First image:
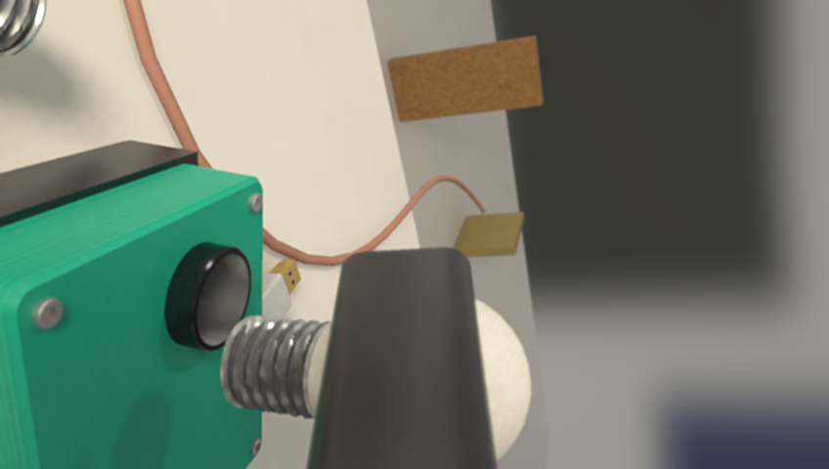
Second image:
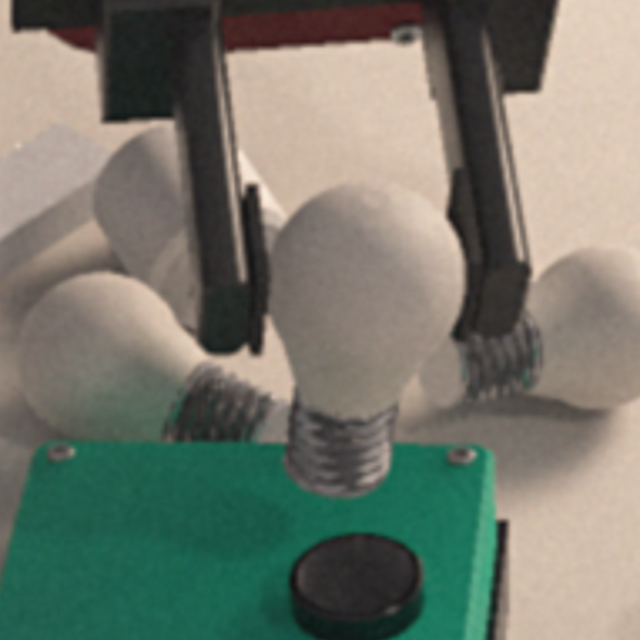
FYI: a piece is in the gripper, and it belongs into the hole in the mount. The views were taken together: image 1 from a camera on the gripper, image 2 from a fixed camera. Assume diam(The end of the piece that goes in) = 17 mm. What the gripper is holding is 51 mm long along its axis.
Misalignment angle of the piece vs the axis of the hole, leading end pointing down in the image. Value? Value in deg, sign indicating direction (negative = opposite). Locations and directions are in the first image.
+7
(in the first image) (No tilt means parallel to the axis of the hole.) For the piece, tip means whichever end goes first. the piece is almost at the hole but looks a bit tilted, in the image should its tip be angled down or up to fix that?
its tip should be angled up.
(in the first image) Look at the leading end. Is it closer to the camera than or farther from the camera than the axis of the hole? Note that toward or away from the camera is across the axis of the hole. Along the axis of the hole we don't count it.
Closer
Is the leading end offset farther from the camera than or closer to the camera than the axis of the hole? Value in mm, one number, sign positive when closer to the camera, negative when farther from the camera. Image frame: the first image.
+7.8
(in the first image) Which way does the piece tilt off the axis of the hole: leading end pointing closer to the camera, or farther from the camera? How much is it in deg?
7 deg farther
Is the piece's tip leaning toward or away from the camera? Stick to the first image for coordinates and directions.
It's leaning away from the camera.
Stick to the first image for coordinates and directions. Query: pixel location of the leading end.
(246, 360)
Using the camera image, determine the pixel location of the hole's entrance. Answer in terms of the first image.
(224, 299)
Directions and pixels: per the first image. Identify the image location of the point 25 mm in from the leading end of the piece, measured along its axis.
(374, 375)
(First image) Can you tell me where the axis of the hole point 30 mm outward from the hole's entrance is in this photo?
(364, 332)
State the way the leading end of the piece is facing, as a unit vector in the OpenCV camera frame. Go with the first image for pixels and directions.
[-0.95, -0.04, 0.31]
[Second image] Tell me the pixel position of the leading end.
(335, 467)
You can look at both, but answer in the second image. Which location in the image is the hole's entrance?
(355, 574)
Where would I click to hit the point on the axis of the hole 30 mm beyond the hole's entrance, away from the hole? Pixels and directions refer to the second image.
(347, 426)
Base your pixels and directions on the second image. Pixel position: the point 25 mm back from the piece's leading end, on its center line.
(354, 340)
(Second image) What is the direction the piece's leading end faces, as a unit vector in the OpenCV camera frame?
[0.01, 0.68, 0.73]
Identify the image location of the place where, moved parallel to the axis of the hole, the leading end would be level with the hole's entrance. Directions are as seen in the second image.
(338, 524)
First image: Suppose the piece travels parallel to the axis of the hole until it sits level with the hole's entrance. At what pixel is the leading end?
(188, 346)
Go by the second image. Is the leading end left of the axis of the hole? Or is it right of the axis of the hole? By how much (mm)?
2.3 mm left
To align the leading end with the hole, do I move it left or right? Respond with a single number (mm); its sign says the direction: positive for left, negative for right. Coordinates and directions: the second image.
-2.3
